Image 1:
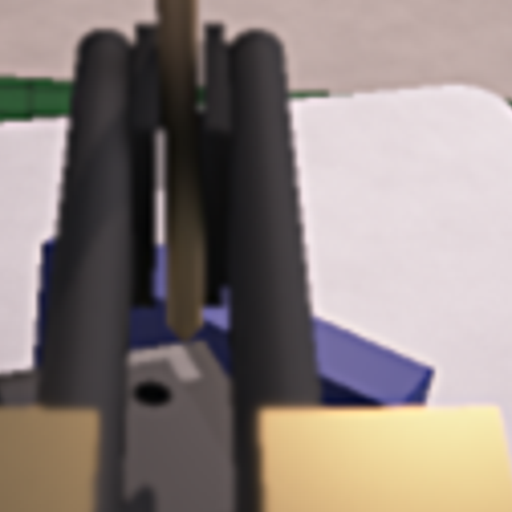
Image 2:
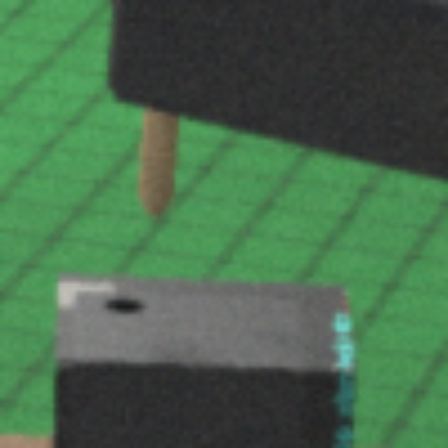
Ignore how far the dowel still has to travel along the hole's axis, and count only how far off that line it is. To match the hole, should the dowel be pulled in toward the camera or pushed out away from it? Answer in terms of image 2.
Pulled in

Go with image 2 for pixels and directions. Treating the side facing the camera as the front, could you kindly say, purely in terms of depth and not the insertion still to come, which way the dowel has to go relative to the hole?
Toward the front

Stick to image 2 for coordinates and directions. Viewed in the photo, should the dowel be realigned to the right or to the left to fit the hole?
Left

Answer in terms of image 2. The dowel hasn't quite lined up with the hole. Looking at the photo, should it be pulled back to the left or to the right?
It should be pulled back to the left.

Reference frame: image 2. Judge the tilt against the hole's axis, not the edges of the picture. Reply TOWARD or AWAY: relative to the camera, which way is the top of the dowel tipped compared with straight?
TOWARD

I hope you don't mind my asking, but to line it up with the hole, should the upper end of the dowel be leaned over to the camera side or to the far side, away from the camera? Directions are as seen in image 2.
Far side

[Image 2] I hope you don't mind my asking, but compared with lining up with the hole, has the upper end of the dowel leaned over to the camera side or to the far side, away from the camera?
Camera side
